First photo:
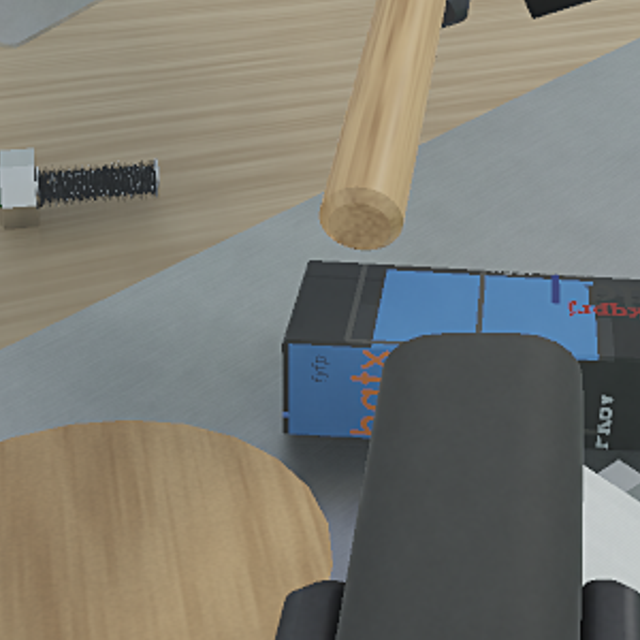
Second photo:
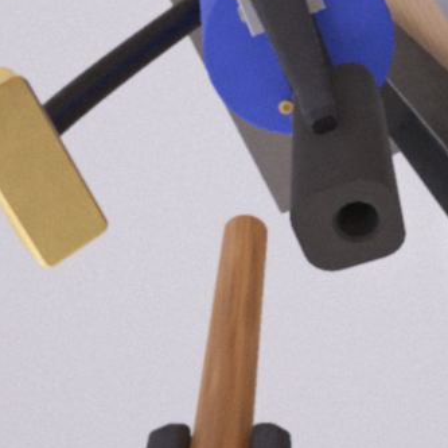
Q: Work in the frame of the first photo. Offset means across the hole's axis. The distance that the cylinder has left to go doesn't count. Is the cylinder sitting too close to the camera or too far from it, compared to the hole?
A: Too close

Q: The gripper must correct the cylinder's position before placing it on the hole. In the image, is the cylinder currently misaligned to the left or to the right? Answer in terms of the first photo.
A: To the left
